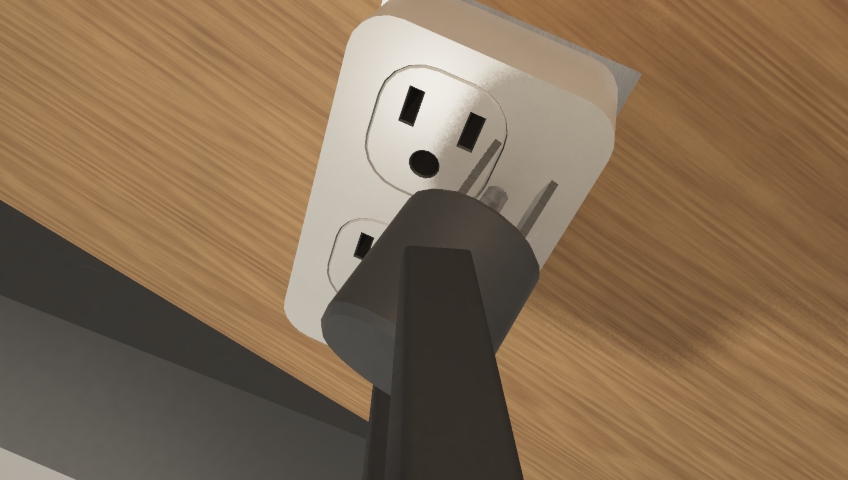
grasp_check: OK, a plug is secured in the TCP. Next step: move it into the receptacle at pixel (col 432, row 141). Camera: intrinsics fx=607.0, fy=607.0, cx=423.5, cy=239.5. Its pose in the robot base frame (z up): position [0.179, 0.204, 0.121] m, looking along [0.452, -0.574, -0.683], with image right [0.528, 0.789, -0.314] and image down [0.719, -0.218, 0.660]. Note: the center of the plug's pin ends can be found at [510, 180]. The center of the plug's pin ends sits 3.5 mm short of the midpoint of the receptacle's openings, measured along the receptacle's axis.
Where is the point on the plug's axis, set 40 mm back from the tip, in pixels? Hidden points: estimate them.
[398, 346]
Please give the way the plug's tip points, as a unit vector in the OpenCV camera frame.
[0.52, -0.73, 0.43]
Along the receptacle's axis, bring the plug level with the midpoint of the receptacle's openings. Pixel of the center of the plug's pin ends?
[513, 171]
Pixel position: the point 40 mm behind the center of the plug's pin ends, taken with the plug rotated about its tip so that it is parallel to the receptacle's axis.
[463, 317]
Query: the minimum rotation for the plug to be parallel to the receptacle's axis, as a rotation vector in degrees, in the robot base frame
[-25, -8, -1]
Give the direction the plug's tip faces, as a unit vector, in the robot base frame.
[-0.06, 0.33, -0.94]
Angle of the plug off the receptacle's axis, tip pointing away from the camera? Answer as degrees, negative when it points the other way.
-25
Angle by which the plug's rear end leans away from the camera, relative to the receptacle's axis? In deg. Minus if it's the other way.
25
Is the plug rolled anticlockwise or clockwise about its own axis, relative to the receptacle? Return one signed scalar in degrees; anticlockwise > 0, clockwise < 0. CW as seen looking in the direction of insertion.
-9
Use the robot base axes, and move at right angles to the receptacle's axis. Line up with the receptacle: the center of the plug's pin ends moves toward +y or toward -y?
-y
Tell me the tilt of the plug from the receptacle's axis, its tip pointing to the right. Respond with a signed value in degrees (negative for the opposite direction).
9
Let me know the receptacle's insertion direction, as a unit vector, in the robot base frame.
[0.09, -0.10, -0.99]
